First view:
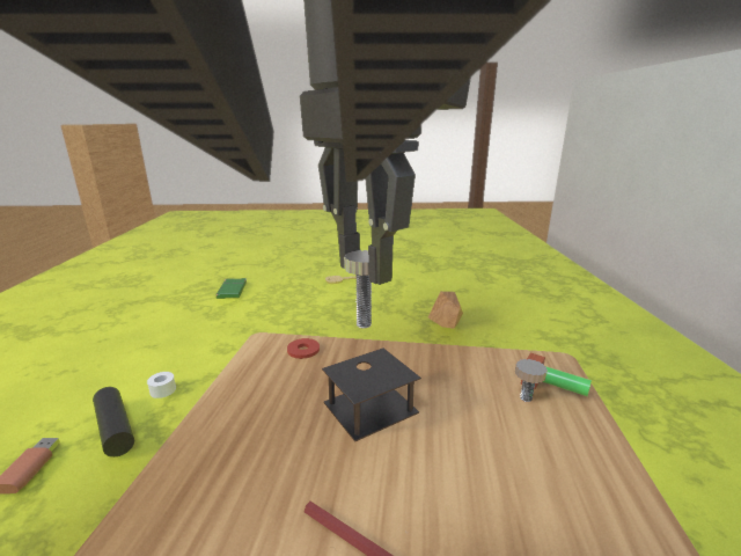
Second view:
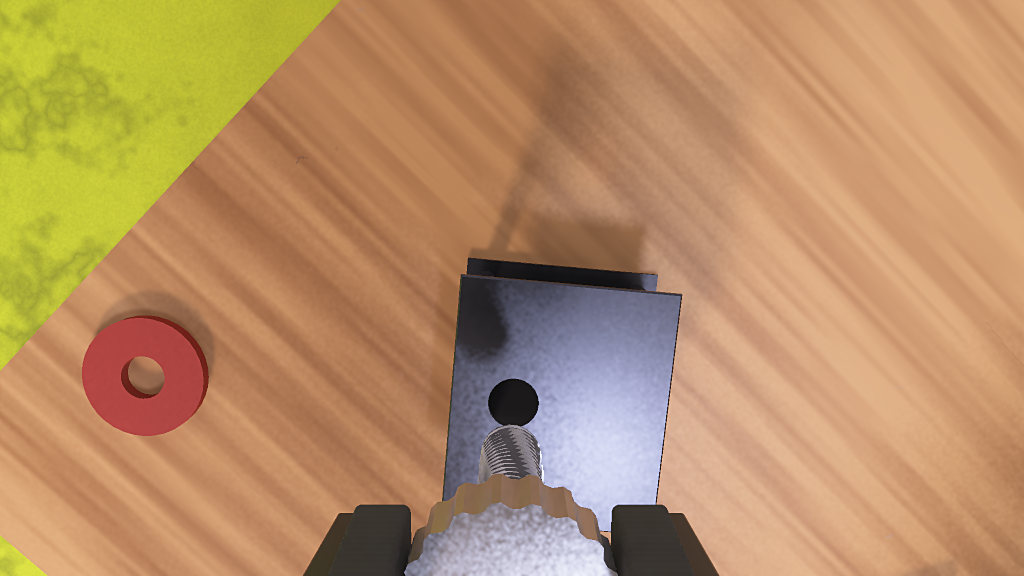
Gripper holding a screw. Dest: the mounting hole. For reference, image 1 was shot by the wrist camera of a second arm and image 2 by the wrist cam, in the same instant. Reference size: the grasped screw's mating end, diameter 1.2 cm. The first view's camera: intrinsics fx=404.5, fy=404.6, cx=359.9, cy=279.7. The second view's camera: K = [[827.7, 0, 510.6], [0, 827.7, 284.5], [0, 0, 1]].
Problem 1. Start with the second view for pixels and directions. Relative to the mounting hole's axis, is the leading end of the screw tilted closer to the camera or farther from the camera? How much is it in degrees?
0°
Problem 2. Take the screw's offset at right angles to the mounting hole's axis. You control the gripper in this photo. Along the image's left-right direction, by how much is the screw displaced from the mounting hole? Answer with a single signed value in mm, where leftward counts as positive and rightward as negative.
+0.6 mm
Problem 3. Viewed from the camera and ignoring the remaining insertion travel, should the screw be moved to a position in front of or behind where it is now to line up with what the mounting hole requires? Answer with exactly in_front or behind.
behind
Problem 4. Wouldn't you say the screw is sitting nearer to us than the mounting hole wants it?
Yes
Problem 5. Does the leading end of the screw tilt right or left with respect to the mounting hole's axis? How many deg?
0°
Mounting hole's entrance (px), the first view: (363, 365)
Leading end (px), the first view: (364, 325)
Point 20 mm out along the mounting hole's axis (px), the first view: (363, 344)
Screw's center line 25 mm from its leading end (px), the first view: (363, 296)
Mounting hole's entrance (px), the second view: (513, 403)
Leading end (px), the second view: (510, 452)
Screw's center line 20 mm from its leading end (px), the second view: (510, 493)
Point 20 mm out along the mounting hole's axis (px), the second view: (513, 430)
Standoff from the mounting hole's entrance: 36.9 mm
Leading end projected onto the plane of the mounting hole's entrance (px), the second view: (510, 398)
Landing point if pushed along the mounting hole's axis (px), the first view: (364, 364)
